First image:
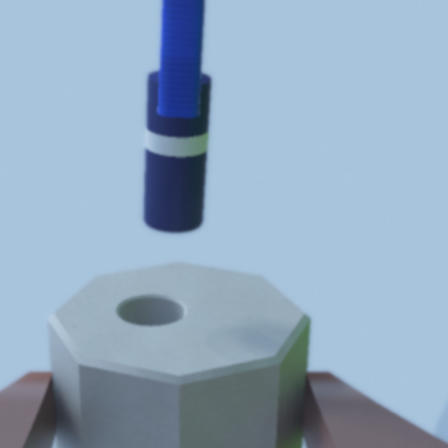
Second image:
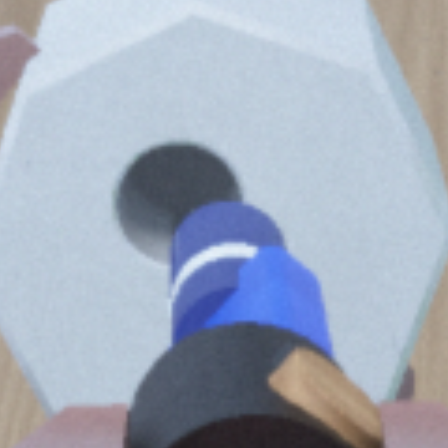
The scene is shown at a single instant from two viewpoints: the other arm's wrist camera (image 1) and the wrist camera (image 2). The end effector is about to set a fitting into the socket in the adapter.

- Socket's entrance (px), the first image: (151, 309)
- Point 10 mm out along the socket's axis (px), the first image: (150, 236)
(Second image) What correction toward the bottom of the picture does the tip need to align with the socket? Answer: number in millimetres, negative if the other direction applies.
0
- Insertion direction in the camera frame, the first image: [0.00, 0.87, 0.49]
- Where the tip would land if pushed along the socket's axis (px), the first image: (173, 303)
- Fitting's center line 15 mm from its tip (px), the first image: (178, 102)
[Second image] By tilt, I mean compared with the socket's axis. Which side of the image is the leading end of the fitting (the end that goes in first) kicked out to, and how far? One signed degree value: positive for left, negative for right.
2°
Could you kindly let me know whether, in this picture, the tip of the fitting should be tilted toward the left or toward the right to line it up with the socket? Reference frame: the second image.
The tip should be tilted toward the right.
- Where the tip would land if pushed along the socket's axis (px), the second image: (229, 212)
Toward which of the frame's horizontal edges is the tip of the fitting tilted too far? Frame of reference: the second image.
Toward the top edge
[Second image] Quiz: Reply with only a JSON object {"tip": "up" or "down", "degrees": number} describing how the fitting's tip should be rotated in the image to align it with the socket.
{"tip": "down", "degrees": 2}
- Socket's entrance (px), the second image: (179, 206)
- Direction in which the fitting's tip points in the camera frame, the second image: [-0.04, -0.37, 0.93]
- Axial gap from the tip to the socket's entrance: 11 mm
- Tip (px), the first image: (173, 222)
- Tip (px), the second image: (228, 256)
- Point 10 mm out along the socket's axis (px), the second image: (176, 245)
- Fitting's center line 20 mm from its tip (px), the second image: (238, 360)
